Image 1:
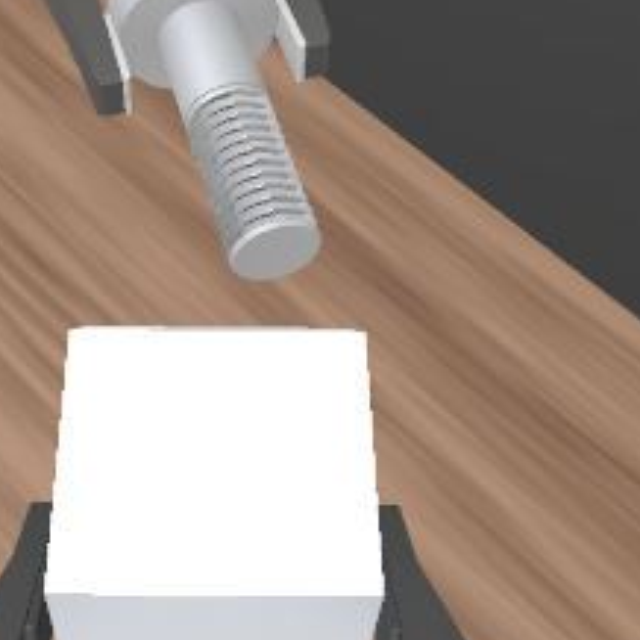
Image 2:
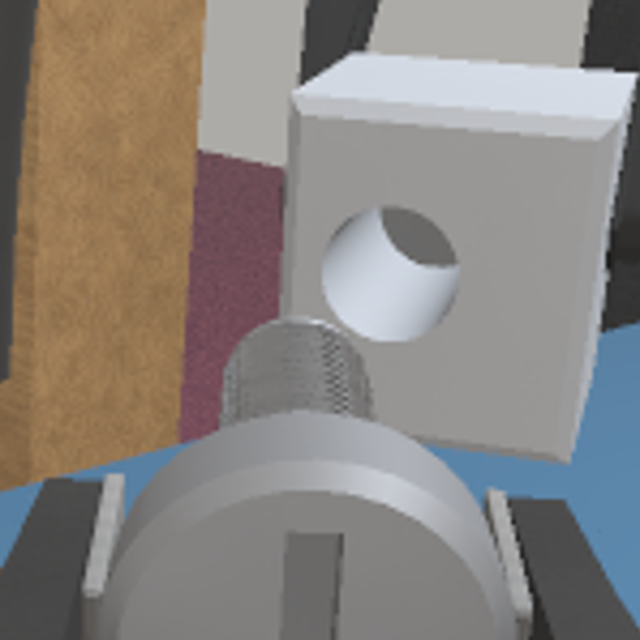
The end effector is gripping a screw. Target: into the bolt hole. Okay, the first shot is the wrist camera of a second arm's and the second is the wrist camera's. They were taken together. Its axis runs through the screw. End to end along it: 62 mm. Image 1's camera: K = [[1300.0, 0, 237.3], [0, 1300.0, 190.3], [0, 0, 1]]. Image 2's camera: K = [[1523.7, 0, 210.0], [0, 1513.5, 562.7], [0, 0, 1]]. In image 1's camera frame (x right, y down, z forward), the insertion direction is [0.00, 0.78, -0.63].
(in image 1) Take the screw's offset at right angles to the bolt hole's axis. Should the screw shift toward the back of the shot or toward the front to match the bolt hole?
Toward the front
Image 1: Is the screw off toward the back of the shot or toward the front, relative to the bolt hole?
Toward the back
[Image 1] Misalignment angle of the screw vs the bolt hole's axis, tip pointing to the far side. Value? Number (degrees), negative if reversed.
2.2
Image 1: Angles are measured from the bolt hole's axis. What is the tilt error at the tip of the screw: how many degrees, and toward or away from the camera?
2.2° away from the camera
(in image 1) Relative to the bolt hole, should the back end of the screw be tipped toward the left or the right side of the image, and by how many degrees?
Toward the right side, 15.1 degrees
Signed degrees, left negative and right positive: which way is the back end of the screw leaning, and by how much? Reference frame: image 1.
-15.1°
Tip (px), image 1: (276, 253)
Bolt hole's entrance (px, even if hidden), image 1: (252, 397)
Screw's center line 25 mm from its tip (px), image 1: (236, 137)
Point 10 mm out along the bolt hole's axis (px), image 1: (252, 337)
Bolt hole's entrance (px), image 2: (389, 275)
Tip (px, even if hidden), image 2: (295, 383)
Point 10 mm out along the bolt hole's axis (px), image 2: (372, 298)
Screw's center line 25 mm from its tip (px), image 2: (298, 470)
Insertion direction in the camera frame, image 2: [0.30, -0.43, 0.85]
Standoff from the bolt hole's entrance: 28.9 mm
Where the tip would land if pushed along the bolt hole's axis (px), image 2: (353, 308)
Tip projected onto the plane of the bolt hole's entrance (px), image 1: (280, 413)
